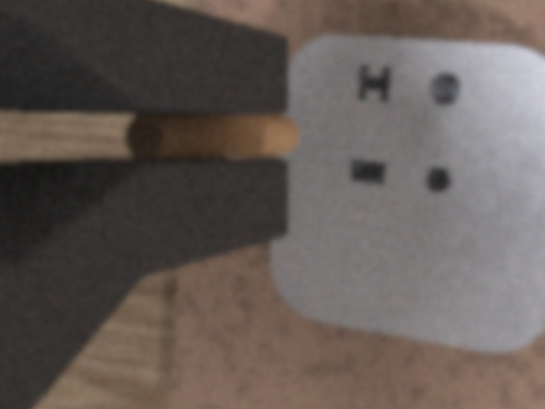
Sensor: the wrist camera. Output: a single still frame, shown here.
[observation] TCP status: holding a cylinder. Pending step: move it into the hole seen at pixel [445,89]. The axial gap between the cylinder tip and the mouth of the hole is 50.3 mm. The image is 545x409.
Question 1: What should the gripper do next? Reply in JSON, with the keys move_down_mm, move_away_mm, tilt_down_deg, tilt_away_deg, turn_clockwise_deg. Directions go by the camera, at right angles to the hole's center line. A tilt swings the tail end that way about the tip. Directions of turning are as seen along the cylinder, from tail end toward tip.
{"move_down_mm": -7.0, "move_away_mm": -4.2, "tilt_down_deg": 1, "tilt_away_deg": 0, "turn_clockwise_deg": 0}
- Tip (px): [282, 134]
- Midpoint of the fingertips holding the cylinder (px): [208, 136]
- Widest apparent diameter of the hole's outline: 34 px
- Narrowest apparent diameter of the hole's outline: 32 px
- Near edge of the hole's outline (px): [461, 88]
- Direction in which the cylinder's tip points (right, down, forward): [0.43, -0.01, 0.90]
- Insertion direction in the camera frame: [0.43, -0.02, 0.90]
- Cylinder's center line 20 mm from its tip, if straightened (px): [201, 137]
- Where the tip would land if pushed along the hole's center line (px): [422, 129]
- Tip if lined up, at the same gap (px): [309, 83]
